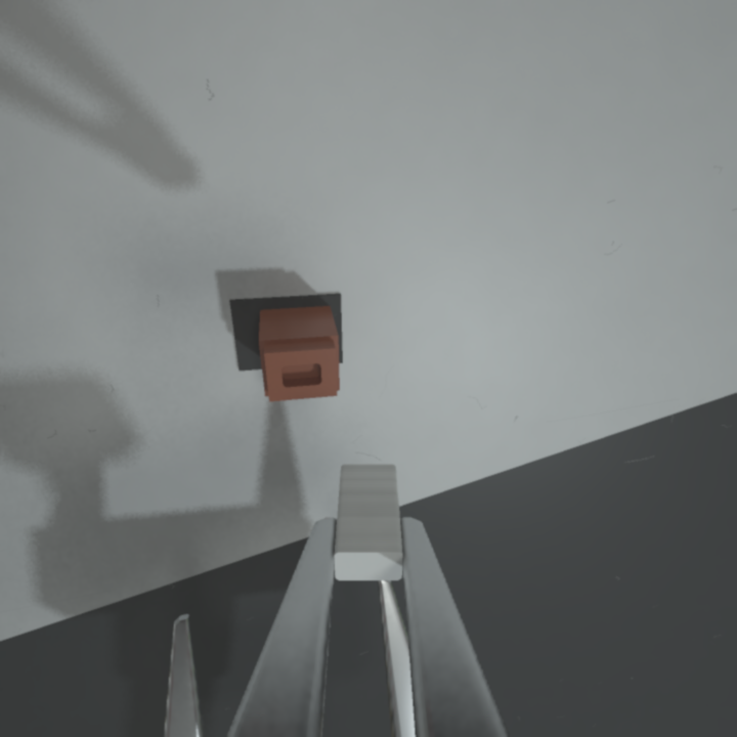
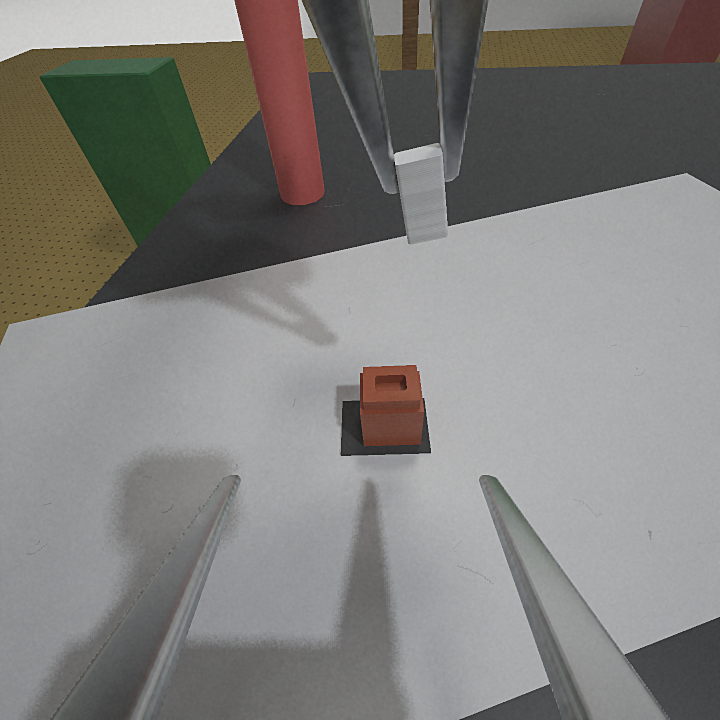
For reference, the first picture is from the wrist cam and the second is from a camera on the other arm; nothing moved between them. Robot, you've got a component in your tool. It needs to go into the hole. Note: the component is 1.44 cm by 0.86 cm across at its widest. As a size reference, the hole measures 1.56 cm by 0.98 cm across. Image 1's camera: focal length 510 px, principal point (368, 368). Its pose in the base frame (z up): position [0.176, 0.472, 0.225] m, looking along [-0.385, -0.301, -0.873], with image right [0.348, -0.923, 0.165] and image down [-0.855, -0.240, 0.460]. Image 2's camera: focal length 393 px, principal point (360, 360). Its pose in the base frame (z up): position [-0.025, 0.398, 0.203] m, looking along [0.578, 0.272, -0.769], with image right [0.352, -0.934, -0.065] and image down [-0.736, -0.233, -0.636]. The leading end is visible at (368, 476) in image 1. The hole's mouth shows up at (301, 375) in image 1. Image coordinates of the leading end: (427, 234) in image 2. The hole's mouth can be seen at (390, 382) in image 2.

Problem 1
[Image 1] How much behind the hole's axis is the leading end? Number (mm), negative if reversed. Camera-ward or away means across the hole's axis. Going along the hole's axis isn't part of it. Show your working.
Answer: Image 1: leading end at (368, 476), hole at (301, 375)
Image 2: leading end at (427, 234), hole at (390, 382)
Let g be the gap along the axis, d the offset away from image 1's camera, and s the offset to the right in image 1
s ≈ 15.1 mm
In image 1 it looks 28.3 mm out along the axis: 0.47 g + 0.88 d - 0.07 s = 28.3
In image 2 it looks 53.9 mm out along the axis: 0.59 g - 0.8 d + 0.12 s = 53.9
Solving: g = 77.4 mm, d = -8.0 mm
Answer: -8.0
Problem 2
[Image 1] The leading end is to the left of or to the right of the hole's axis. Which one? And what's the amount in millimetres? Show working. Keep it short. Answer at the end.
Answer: Leading end at (368, 476), hole at (301, 375)
Gap along the axis ≈ 77.0 mm
Pushed straight in, it lands at (336, 350)
Its miss has a component of 38.1 px to the right
Scale that way ≈ 2.53 px/mm
Offset = 38.1 / 2.53 = 15.1 mm
Answer: 15.1 mm right
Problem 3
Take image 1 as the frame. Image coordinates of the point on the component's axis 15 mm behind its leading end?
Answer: (368, 518)
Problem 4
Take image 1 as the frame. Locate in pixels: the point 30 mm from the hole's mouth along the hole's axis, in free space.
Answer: (306, 416)
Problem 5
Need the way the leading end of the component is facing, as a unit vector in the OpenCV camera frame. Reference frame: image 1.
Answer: [0.00, -0.47, 0.88]
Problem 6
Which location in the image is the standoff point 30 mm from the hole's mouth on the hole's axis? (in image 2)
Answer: (390, 342)
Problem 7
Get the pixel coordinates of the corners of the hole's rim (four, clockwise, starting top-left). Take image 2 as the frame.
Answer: (374, 375), (405, 374), (407, 390), (375, 391)
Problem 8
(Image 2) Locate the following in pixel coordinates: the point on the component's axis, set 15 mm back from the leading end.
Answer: (422, 196)
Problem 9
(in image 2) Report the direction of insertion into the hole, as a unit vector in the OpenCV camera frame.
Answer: [0.07, 0.64, 0.77]
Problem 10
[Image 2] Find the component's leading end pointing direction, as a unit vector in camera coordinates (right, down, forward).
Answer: [0.23, 0.62, 0.75]
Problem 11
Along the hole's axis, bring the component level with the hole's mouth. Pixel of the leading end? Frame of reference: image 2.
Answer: (417, 366)
